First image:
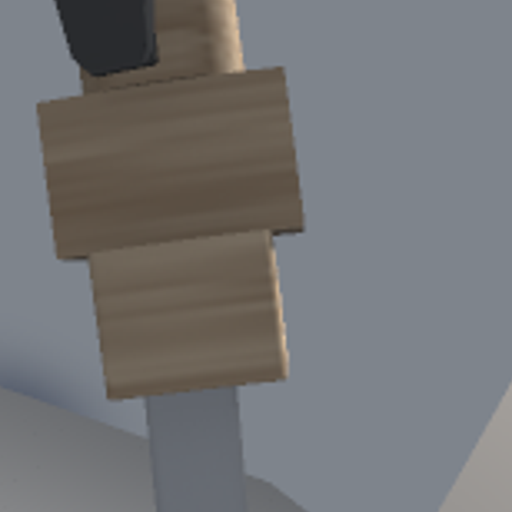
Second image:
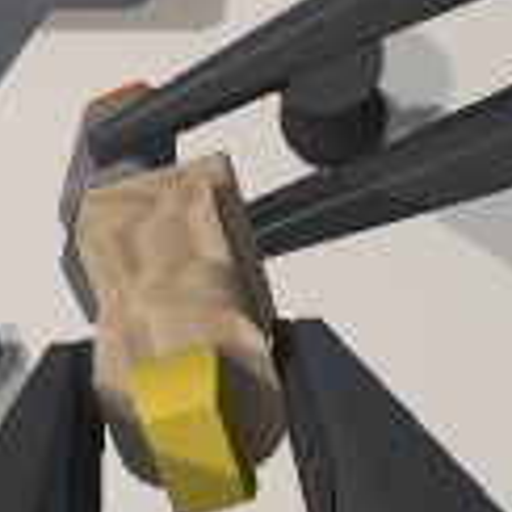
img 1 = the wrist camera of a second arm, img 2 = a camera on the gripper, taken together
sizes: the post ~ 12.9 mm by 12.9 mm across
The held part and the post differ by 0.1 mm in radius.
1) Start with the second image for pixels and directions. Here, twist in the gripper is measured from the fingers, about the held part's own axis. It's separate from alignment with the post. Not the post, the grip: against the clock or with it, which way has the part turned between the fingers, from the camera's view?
against

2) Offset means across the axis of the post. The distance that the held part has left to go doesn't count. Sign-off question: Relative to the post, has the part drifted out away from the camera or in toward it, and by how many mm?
In toward the camera, 6.3 mm

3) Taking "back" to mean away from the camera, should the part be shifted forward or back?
back

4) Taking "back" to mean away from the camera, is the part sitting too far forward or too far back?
too far forward

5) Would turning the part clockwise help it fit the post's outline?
No.

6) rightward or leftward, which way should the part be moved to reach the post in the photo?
leftward

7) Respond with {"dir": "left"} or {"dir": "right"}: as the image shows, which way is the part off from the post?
{"dir": "right"}

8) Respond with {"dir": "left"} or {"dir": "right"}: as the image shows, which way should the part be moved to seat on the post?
{"dir": "left"}

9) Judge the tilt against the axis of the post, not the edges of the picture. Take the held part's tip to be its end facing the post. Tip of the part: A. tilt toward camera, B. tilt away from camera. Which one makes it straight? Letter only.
B
